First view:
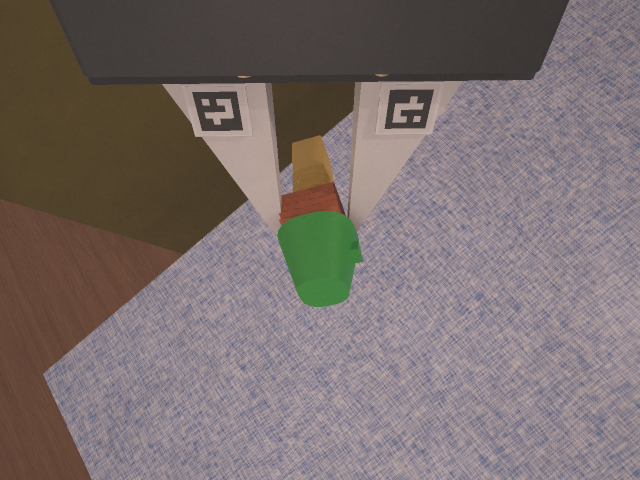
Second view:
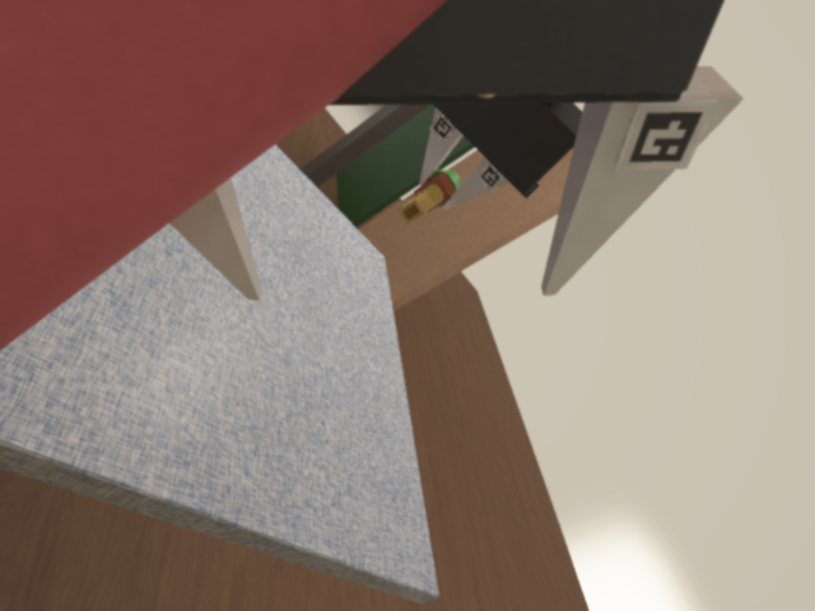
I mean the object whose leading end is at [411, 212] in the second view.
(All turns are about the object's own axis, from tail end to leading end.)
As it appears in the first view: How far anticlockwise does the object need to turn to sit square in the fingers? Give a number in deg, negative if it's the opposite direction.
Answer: -16
